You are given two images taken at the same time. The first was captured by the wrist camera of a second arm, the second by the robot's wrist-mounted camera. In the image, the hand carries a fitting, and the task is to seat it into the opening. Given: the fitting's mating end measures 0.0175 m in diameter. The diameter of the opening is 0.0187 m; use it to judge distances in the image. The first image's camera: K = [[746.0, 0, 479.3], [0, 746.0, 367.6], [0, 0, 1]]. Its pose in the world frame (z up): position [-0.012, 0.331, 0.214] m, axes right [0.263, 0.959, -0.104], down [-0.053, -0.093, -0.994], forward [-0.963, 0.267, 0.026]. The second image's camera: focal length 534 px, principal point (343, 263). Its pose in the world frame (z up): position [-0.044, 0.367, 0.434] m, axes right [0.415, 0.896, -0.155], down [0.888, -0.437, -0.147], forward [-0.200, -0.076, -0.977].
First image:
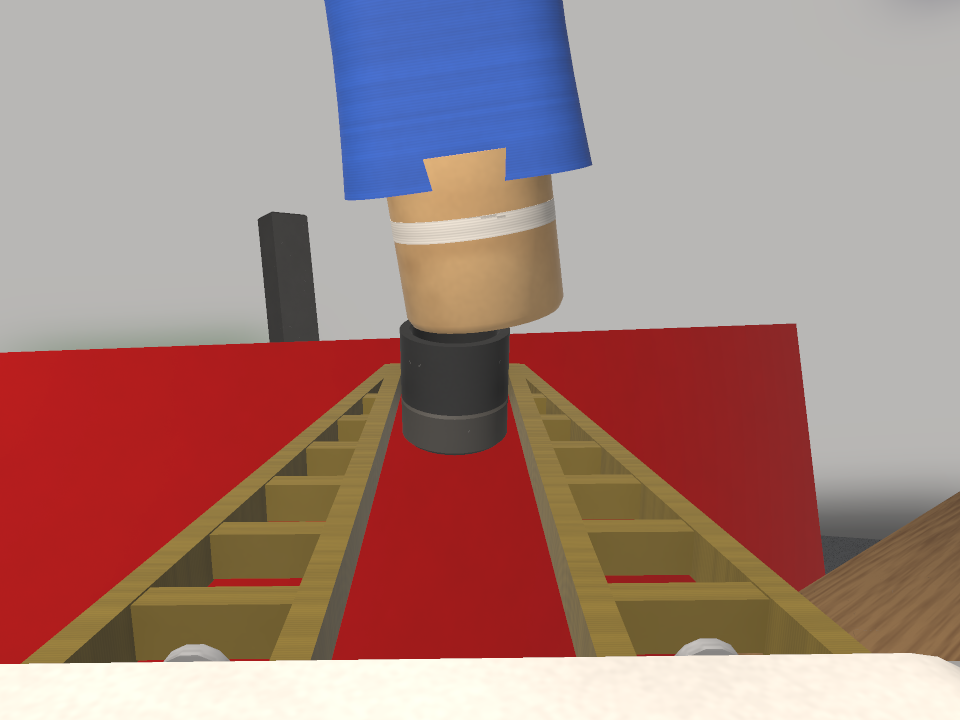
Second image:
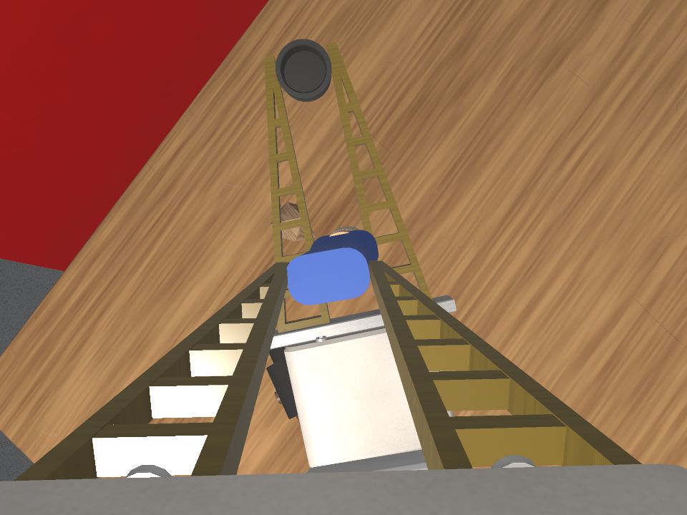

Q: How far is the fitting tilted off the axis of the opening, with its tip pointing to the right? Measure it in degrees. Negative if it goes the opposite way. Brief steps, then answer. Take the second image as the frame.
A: Tip at (348, 247)
50 mm back along its center line: (330, 273)
If it were straight, that would be at (354, 279)
The difference has a component of 24.6 px to the left
At about 3.16 px/mm, that's 24.6 / 3.16 = 7.8 mm
Its back end leans asin(7.8 / 50) = 9° that way, so its tip points to the right
Answer: 9
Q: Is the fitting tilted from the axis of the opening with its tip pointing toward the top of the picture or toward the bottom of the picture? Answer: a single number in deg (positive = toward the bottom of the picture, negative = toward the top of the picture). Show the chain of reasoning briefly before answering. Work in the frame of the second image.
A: Tip at (348, 247)
50 mm back along its center line: (330, 273)
If it were straight, that would be at (354, 279)
The difference has a component of 5.5 px toward the top of the picture
At about 3.06 px/mm, that's 5.5 / 3.06 = 1.8 mm
Its back end leans asin(1.8 / 50) = 2° that way, so its tip points toward the bottom of the picture
Answer: 2
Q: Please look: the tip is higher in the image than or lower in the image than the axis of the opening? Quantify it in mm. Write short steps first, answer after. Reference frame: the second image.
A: Tip at (348, 247), opening at (303, 68)
Gap along the axis ≈ 27.1 mm
Pushed straight in, it lands at (346, 235)
Its miss has a component of 166.3 px toward the bottom of the picture
Scale that way ≈ 2.31 px/mm
Offset = 166.3 / 2.31 = 72.0 mm
Answer: 72.0 mm lower
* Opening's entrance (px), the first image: (454, 328)
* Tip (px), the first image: (485, 311)
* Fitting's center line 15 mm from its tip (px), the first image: (467, 174)
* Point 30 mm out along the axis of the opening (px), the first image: (455, 187)
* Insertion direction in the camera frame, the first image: [-0.01, 0.93, 0.37]
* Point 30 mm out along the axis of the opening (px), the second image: (300, 58)
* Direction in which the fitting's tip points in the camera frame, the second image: [0.13, -0.19, 0.97]
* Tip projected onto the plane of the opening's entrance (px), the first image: (482, 518)
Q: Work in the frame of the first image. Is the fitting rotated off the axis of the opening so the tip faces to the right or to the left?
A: Right
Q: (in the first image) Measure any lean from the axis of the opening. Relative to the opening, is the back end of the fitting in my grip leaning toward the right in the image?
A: No
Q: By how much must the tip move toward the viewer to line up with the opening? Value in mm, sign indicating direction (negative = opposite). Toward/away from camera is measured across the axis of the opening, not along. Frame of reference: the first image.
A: -74.0
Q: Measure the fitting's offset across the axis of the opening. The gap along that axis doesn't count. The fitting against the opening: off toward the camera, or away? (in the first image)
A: toward the camera
